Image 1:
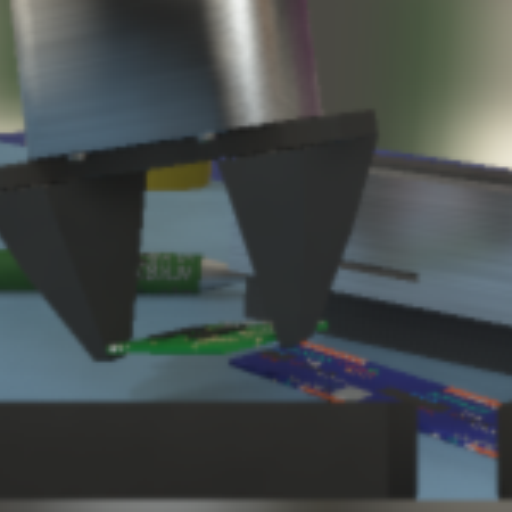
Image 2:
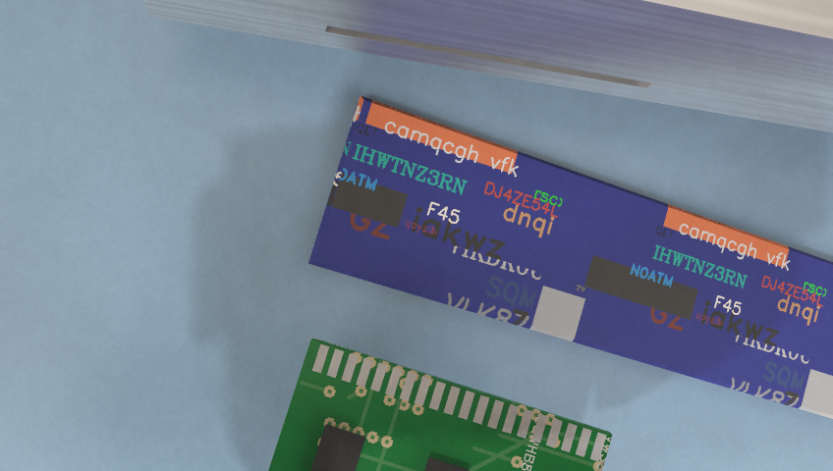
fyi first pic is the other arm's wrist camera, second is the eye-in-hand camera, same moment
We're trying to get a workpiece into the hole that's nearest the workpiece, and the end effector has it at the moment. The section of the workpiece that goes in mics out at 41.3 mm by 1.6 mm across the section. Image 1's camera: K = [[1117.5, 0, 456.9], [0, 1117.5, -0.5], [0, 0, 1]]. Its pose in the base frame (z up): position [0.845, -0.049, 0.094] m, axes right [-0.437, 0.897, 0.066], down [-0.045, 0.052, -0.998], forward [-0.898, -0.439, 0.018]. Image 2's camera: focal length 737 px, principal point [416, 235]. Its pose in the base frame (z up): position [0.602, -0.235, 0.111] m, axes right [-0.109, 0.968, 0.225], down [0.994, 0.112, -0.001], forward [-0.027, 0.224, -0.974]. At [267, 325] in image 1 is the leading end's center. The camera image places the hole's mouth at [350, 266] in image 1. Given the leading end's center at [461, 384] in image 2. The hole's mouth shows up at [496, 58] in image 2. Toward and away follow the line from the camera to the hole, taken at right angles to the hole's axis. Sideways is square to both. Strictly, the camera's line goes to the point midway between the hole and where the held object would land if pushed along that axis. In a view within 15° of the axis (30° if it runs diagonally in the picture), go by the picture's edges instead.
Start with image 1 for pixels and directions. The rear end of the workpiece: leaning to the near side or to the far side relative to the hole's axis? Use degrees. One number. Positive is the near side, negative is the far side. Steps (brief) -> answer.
Leading end at [267, 325]
30 mm back along its center line: [166, 349]
If it were straight, that would be at [186, 355]
The difference has a component of 19.4 px to the far side
At about 3.57 px/mm, that's 19.4 / 3.57 = 5.4 mm
Its rear end leans asin(5.4 / 30) = 10° that way, so its leading end points to the near side
Answer: -10
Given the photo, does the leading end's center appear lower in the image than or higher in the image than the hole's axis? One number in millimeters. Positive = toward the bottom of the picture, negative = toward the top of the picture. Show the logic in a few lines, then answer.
Leading end at [267, 325], hole at [350, 266]
Gap along the axis ≈ 41.6 mm
Pushed straight in, it lands at [356, 292]
Its miss has a component of 27.2 px toward the bottom of the picture
Scale that way ≈ 3.7 px/mm
Offset = 27.2 / 3.7 = 7.4 mm
Answer: 7.4
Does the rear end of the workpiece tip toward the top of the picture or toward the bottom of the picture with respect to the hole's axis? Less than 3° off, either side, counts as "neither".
Up
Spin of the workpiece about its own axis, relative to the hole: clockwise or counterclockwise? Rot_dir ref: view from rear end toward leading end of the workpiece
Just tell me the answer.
Counterclockwise
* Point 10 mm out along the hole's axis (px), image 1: [331, 272]
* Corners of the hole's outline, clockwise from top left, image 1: [287, 249], [418, 273], [417, 283], [287, 258]
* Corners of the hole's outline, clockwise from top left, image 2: [327, 25], [655, 83], [645, 87], [325, 31]
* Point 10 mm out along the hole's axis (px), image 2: [488, 138]
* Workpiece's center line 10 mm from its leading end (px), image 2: [438, 458]
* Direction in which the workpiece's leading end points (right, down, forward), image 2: [0.30, -0.95, 0.07]
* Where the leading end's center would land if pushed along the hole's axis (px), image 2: [494, 74]
